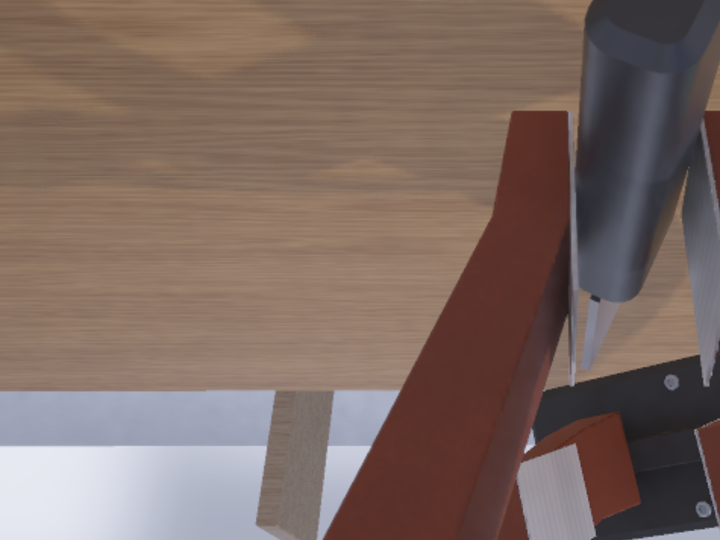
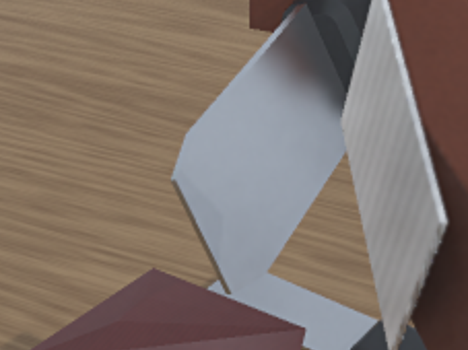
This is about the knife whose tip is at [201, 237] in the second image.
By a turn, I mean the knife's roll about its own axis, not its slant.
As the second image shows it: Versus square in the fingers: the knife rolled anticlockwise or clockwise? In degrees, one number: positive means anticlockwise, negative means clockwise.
+25.4

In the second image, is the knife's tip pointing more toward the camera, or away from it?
toward

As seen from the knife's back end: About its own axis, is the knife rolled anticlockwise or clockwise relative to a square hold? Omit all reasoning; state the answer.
clockwise
